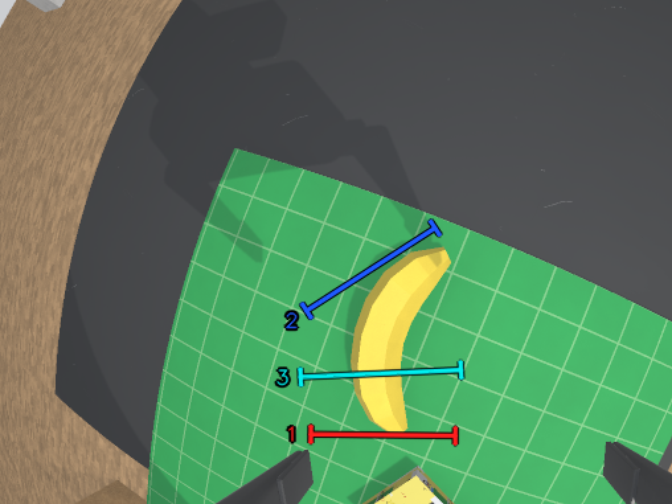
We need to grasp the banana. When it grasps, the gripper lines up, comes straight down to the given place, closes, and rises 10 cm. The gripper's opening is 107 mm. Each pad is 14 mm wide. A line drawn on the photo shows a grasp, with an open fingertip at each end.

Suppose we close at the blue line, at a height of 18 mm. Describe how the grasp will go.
The fingers miss it, and close on air.
